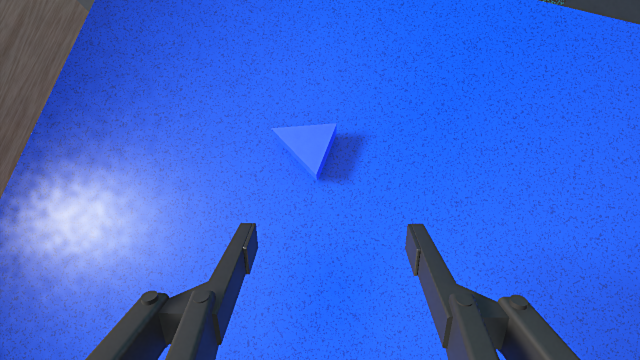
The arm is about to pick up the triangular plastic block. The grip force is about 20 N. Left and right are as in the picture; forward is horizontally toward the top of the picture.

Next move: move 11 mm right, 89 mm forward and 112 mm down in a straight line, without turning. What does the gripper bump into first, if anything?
Nothing
